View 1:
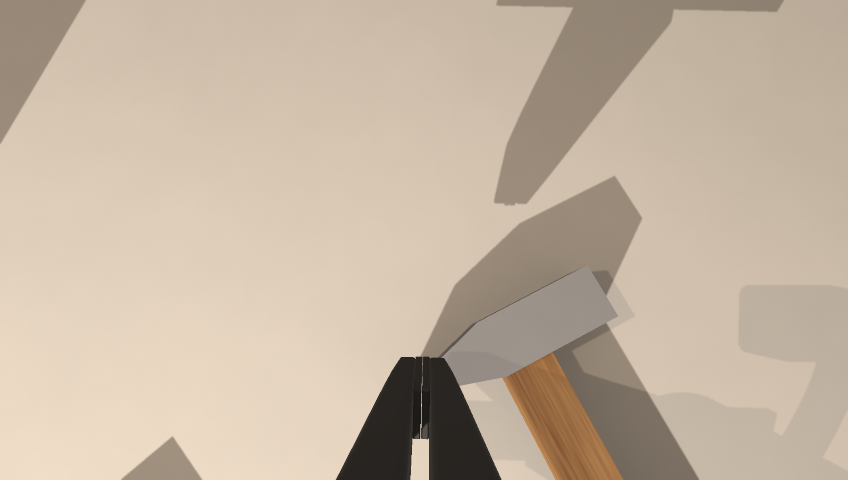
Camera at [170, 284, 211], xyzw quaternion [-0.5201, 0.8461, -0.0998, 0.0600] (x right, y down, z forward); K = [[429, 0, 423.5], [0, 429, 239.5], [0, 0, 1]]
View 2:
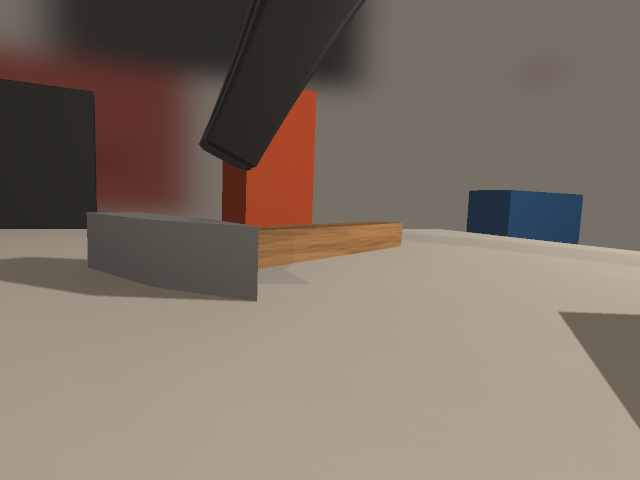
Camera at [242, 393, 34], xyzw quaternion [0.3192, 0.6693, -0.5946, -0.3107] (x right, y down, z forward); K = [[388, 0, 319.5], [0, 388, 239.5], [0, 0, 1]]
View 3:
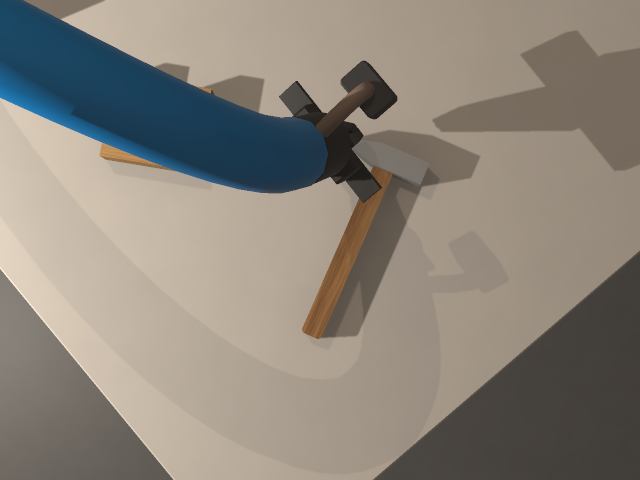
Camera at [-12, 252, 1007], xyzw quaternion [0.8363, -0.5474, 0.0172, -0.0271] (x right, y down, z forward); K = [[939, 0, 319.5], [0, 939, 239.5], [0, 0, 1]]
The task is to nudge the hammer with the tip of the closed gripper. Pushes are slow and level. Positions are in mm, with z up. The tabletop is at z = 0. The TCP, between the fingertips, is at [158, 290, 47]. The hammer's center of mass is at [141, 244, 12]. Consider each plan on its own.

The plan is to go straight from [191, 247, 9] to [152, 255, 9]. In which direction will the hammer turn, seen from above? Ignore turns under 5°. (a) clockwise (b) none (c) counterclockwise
c

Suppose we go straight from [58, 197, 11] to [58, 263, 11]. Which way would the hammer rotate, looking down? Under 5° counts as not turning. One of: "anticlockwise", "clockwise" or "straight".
clockwise

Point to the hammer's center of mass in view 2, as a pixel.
[187, 245]

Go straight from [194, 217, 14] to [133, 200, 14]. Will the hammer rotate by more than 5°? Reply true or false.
true

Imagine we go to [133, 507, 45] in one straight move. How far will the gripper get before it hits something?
All the way

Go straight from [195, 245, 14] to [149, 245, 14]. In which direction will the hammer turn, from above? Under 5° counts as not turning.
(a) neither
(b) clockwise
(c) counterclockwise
a

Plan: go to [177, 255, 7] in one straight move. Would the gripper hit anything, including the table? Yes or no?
Yes

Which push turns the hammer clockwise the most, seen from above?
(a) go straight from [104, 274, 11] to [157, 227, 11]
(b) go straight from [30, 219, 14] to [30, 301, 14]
(b)
